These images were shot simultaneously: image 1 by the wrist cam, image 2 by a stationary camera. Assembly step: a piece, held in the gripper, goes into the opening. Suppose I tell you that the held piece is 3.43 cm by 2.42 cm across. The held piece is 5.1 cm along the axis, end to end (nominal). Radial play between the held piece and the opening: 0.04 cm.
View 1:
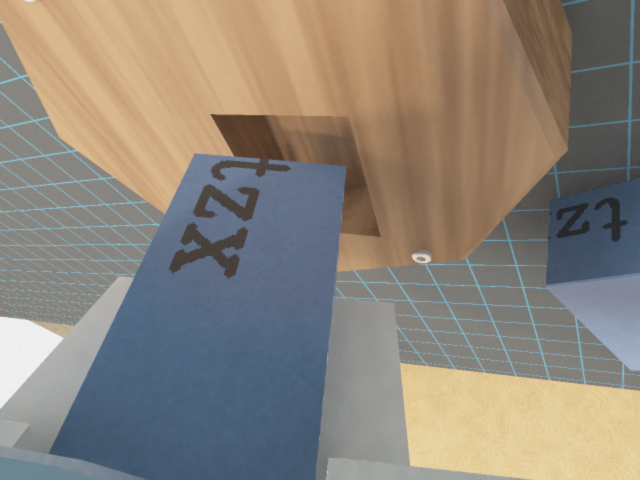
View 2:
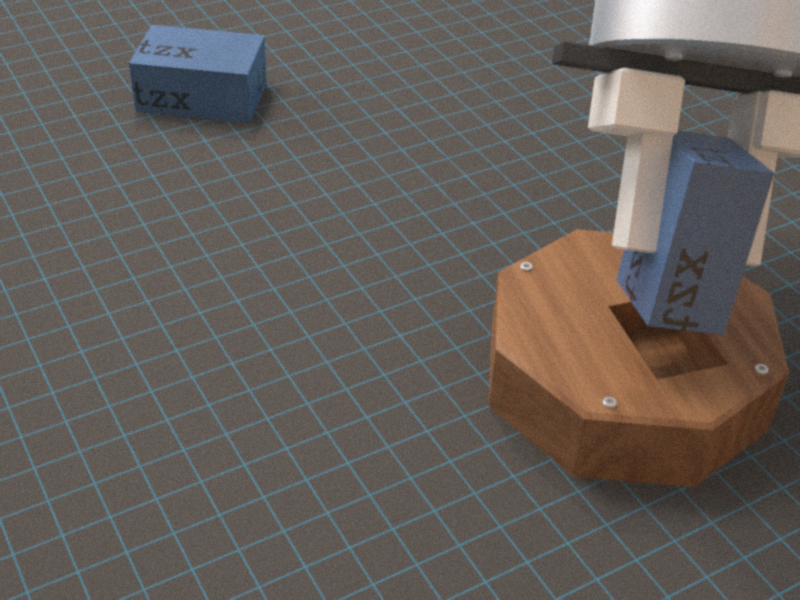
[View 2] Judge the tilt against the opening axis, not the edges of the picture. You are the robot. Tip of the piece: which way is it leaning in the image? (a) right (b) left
b
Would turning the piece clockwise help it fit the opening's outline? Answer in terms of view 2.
No.
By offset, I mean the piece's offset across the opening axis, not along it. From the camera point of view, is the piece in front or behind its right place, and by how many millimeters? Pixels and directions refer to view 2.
In front, 1.7 mm
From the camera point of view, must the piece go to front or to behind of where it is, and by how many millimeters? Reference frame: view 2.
To behind, 1.7 mm
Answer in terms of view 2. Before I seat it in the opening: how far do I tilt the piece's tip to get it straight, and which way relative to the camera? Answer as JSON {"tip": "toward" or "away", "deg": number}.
{"tip": "away", "deg": 19}
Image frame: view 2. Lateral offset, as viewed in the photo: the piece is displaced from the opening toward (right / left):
Left
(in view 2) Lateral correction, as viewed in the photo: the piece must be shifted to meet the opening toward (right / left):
Right
